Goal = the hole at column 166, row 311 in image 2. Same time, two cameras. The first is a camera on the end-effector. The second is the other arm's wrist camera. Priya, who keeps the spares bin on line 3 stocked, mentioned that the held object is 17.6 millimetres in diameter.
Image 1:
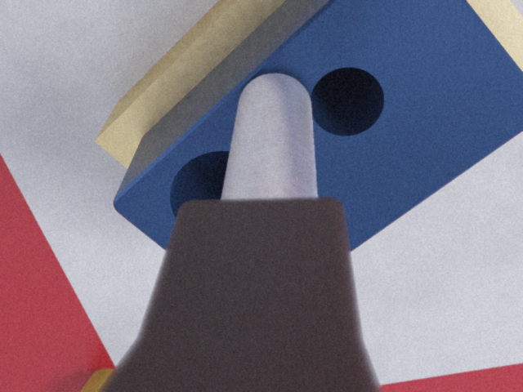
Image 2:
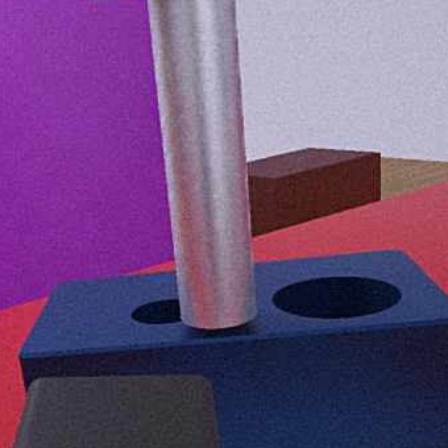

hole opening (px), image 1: [346, 102]
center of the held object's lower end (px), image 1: [274, 108]
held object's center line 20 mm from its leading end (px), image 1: [272, 145]
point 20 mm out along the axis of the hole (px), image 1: [353, 139]
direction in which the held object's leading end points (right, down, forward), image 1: [0.04, -0.52, 0.85]
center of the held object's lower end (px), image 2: [218, 314]
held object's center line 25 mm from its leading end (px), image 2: [209, 210]
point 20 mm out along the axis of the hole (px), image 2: [157, 234]
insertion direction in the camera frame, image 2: [0.13, 0.93, 0.35]
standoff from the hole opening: 2.2 mm
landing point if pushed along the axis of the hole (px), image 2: [219, 323]
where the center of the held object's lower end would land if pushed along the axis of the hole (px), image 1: [275, 104]
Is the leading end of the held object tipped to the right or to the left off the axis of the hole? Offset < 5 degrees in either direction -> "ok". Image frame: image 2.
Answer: ok
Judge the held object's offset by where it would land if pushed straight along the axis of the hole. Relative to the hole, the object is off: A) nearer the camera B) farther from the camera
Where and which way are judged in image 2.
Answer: A
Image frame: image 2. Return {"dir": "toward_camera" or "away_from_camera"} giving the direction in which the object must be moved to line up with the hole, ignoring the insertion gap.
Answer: {"dir": "away_from_camera"}
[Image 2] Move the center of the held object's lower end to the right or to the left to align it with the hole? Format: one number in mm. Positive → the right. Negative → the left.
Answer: -12.6
